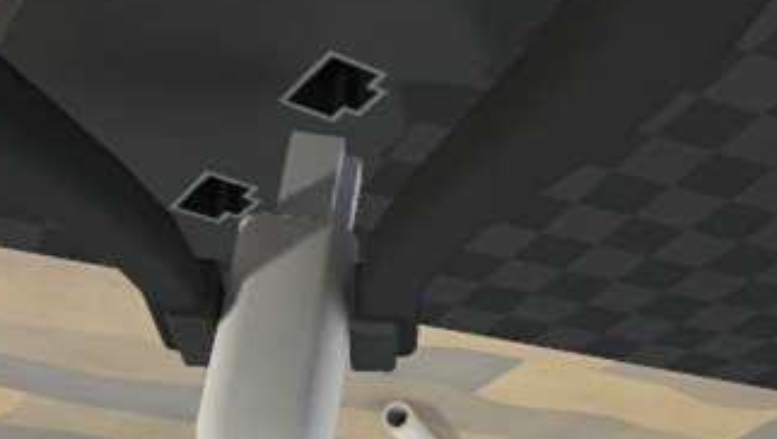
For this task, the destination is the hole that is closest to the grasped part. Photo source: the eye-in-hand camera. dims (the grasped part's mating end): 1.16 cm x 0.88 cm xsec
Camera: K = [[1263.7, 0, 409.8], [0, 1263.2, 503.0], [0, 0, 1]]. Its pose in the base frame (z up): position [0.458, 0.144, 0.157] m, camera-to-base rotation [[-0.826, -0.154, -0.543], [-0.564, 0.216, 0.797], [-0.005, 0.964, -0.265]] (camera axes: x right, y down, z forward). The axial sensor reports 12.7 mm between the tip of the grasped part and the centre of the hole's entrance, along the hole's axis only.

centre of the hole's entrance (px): [331, 87]
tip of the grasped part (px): [319, 163]
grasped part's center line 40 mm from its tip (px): [268, 429]
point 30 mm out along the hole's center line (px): [326, 291]
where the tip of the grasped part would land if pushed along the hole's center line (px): [321, 78]

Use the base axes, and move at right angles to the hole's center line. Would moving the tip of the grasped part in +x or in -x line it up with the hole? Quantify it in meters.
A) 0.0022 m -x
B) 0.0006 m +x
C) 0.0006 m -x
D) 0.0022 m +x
A

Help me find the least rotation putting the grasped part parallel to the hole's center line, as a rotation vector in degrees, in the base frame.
[-4, -11, 0]

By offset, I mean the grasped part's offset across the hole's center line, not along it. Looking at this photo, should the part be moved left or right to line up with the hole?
It should be moved right.

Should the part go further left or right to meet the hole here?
right

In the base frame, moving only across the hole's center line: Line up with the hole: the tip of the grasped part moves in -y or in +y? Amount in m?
+y, 0.0009 m

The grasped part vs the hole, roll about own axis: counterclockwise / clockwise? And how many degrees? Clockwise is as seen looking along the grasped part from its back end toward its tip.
counterclockwise, 33°

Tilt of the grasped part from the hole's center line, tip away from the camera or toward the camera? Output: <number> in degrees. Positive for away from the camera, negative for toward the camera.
9

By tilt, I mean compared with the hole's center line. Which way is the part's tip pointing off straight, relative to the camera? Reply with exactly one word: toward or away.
away

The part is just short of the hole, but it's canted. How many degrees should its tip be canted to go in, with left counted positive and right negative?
+7°

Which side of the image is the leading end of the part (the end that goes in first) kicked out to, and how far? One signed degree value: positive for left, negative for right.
-7°

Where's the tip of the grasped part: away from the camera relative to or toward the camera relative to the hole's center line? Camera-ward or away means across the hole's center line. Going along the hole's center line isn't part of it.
toward

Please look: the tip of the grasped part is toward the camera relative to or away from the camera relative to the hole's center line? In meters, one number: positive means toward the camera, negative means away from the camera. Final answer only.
0.0019
